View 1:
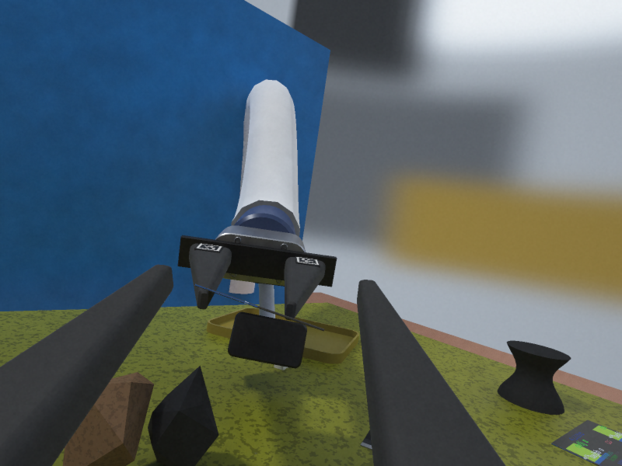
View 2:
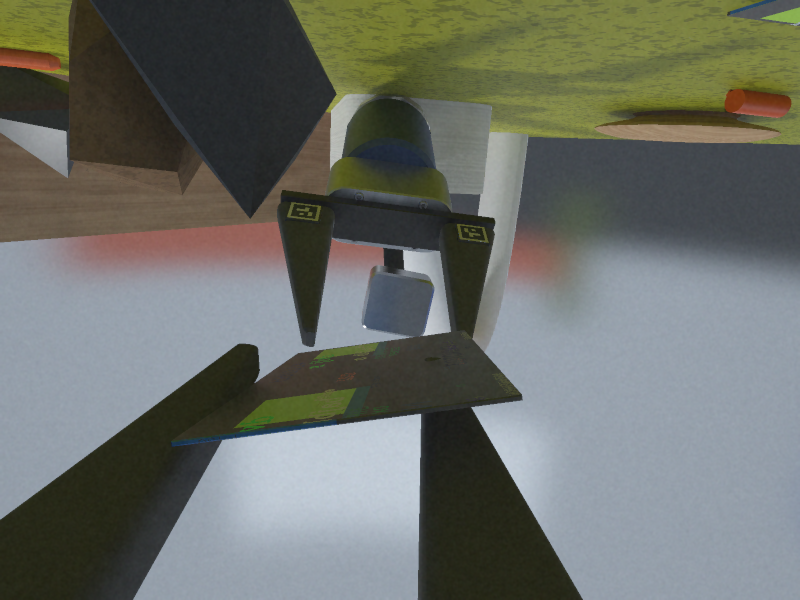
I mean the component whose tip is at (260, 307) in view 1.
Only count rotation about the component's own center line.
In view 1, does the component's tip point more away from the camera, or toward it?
toward
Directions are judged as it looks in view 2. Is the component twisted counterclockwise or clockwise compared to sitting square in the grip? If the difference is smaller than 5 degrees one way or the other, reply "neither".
counterclockwise
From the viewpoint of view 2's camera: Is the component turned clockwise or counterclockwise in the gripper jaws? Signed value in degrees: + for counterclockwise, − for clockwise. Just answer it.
+12
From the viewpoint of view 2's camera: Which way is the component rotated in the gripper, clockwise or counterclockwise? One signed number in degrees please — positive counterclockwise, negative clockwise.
+12
